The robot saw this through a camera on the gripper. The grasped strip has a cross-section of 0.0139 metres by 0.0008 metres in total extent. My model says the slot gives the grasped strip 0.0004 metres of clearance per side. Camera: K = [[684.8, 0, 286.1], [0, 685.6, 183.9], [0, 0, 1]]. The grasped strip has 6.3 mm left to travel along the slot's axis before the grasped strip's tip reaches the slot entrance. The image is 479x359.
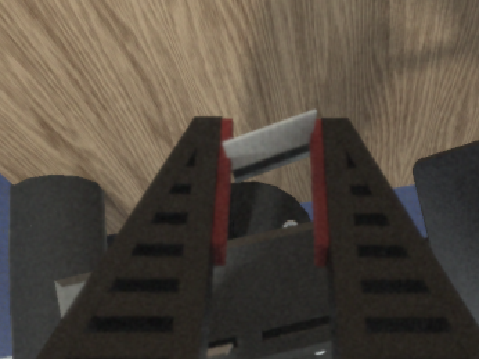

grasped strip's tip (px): (271, 168)
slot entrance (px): (301, 326)
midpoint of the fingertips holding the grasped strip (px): (271, 128)
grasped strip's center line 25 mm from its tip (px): (269, 130)
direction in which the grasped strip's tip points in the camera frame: [-0.01, 0.19, 0.98]
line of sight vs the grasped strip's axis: 12°
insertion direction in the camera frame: [-0.02, 0.15, 0.99]
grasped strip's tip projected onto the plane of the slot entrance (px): (271, 173)

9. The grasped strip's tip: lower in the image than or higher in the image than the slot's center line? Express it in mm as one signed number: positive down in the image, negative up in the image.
-28

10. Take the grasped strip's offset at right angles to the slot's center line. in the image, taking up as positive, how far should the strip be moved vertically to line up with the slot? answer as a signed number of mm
-28 mm

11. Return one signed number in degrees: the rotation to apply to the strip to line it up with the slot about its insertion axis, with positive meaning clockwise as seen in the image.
7

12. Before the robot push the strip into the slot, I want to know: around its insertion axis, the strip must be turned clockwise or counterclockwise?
Clockwise

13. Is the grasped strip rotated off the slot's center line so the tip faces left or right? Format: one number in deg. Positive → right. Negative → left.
+1

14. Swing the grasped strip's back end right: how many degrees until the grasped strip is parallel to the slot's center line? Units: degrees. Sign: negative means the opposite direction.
+1

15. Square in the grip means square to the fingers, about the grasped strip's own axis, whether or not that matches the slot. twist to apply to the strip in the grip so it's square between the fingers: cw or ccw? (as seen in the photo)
cw

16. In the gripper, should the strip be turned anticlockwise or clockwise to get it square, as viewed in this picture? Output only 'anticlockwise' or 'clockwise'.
clockwise
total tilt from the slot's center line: 2°
